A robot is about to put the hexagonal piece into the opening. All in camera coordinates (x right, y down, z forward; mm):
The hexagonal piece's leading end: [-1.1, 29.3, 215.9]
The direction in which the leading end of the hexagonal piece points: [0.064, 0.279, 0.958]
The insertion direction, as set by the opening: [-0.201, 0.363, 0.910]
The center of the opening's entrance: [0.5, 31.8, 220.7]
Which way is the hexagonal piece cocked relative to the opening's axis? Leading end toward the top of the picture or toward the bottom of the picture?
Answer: up
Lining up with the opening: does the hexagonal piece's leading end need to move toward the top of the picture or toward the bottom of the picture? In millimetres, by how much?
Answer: 0.5 mm down
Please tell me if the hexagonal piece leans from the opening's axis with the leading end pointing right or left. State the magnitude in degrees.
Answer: 15° right
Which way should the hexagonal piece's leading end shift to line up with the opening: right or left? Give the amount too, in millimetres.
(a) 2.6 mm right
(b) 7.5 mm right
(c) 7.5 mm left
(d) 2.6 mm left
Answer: a
